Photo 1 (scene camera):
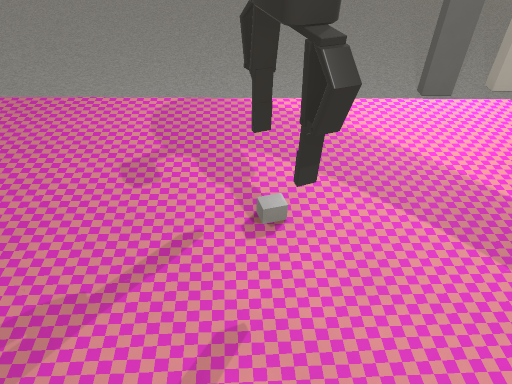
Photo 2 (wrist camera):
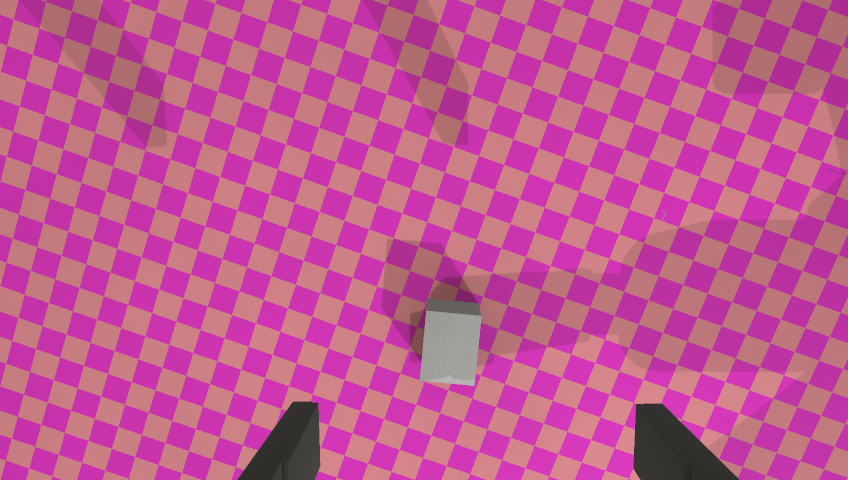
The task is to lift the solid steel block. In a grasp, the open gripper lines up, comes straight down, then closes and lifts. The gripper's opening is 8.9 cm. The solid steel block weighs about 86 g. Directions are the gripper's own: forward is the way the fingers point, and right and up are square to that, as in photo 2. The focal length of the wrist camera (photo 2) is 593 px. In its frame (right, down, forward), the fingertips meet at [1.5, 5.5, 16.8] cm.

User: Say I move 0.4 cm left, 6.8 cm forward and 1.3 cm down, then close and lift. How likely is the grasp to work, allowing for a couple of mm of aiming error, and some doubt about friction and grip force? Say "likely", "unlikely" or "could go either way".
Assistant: could go either way
